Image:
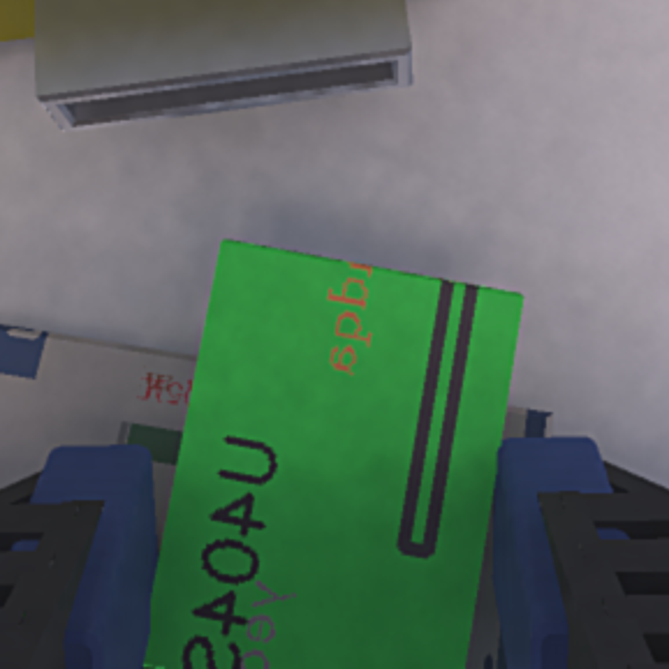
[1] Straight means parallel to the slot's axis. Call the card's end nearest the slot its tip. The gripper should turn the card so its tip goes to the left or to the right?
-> So the tip goes to the left.
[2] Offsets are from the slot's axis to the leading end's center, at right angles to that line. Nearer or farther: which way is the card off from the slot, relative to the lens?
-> Farther
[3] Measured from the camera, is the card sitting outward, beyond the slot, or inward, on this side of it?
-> Outward
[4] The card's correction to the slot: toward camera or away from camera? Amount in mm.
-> Toward camera, 4 mm.
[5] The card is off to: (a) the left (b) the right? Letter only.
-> b
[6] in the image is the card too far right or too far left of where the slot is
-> too far right
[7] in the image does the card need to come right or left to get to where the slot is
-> left
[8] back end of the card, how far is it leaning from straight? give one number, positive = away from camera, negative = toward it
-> +17°
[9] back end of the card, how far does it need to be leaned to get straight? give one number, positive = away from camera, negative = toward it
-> -17°
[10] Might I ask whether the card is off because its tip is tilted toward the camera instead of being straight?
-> Yes
